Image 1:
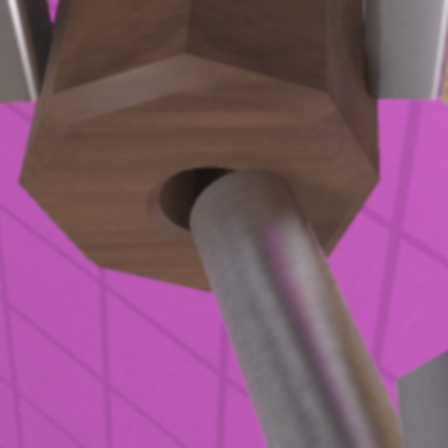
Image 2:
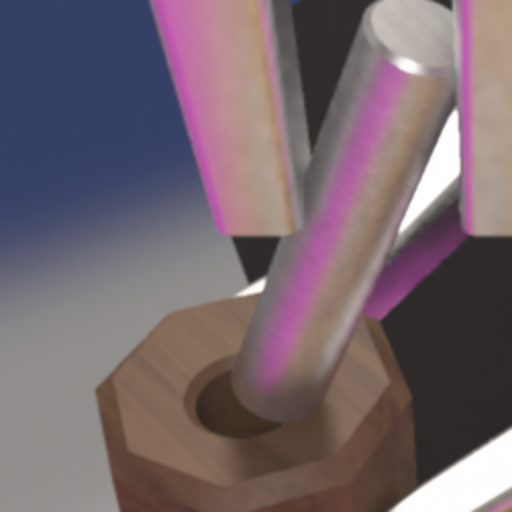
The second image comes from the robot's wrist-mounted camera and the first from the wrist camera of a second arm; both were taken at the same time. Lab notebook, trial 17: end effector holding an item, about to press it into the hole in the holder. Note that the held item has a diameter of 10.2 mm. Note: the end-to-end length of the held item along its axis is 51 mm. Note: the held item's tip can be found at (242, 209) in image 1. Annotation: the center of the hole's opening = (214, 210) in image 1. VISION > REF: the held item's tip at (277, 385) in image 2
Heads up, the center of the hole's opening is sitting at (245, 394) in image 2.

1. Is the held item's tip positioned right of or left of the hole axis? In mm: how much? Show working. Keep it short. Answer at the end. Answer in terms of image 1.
Leading end at (242, 209), hole at (214, 210)
Gap along the axis ≈ 1.8 mm
Pushed straight in, it lands at (243, 194)
Its miss has a component of 28.1 px right
Scale that way ≈ 10.65 px/mm
Offset = 28.1 / 10.65 = 2.6 mm
=> 2.6 mm right
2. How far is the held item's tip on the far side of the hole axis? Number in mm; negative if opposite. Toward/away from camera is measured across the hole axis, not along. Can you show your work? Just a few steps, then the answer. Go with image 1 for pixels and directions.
Image 1: leading end at (242, 209), hole at (214, 210)
Image 2: leading end at (277, 385), hole at (245, 394)
Let g be the gap along the axis, d the offset away from image 1's camera, and s the offset to the right in image 1
s ≈ 2.6 mm
In image 1 it looks -0.3 mm out along the axis: 0.79 g + 0.62 d - 0.01 s = -0.3
In image 2 it looks 3.5 mm across the axis (right is positive): -0.93 d + 0.38 s = 3.5
Solving: g = 1.8 mm, d = -2.7 mm
=> -2.7
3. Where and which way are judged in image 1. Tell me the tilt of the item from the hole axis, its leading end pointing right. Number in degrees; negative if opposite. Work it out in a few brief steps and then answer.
Leading end at (242, 209)
20 mm back along its center line: (305, 363)
If it were straight, that would be at (230, 402)
The difference has a component of 71.0 px right
At about 12.3 px/mm, that's 71.0 / 12.3 = 5.8 mm
Its rear end leans asin(5.8 / 20) = 17° that way, so its leading end points left
=> -17
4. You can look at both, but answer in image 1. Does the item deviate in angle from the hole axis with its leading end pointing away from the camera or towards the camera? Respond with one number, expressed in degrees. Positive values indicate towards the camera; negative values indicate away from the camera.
-13
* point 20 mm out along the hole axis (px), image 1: (198, 399)
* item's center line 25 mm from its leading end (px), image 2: (341, 230)
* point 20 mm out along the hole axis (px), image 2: (223, 249)
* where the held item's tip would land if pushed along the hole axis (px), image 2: (279, 397)
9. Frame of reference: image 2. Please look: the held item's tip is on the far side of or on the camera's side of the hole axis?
camera's side
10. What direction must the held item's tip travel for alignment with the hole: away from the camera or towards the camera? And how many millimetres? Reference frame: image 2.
1.4 mm away
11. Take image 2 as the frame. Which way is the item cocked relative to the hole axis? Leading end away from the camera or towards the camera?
away
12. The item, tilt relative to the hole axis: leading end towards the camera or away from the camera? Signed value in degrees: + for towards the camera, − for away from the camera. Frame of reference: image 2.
-11
